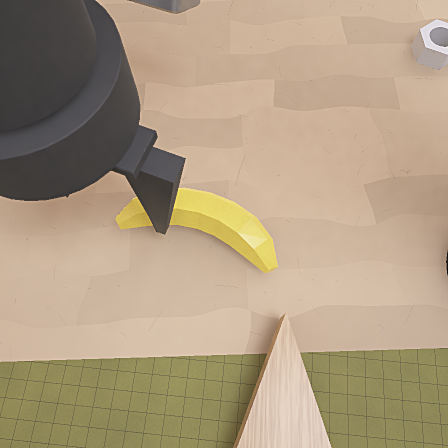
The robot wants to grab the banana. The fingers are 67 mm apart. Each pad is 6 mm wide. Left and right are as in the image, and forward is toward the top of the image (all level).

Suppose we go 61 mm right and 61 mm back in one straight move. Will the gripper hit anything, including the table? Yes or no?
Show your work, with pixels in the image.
Path of the gripper's tip: (113, 210) to (201, 300)
Height above the table: 15 mm to 15 mm
Nothing is in the way.
Answer: No
